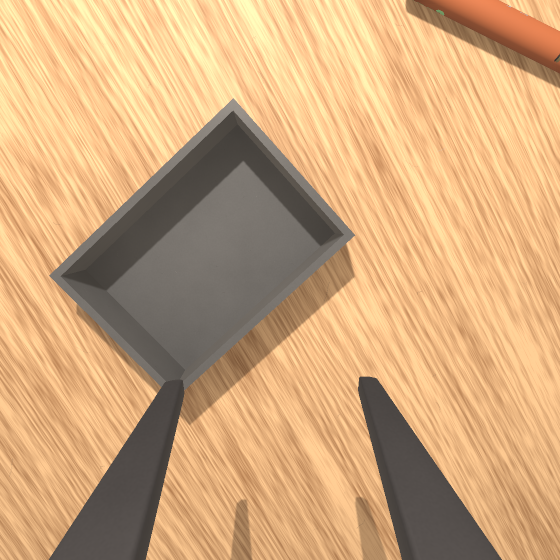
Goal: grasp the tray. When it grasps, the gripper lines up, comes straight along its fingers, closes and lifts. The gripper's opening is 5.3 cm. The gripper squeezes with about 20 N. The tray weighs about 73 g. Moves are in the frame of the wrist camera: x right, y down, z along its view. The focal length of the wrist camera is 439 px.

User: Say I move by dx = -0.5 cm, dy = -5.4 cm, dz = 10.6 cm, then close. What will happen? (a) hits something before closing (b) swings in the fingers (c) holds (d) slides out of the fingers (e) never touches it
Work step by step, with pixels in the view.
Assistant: Open fingertips: (217, 239) and (315, 238)
Their height above the table: 1.0 cm
Way in: a finger hits the tray at (324, 263).
Answer: a
